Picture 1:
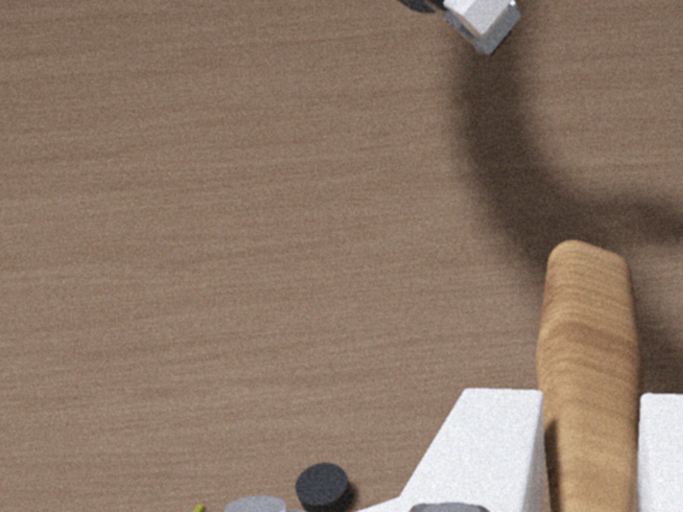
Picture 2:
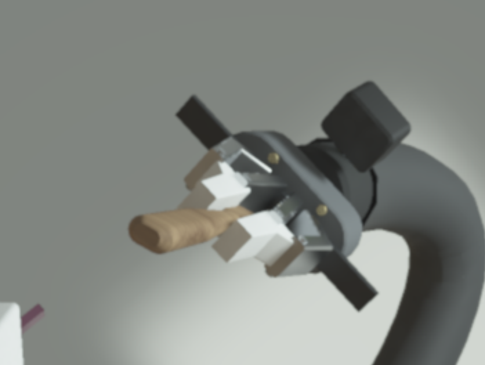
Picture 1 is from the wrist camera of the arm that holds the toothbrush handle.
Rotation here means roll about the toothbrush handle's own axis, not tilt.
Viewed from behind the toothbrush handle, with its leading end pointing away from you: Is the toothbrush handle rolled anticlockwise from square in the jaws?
No
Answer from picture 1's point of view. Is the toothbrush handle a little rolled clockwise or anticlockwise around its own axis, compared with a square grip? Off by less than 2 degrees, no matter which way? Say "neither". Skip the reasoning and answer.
Clockwise
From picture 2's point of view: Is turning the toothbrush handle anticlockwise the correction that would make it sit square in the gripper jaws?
No
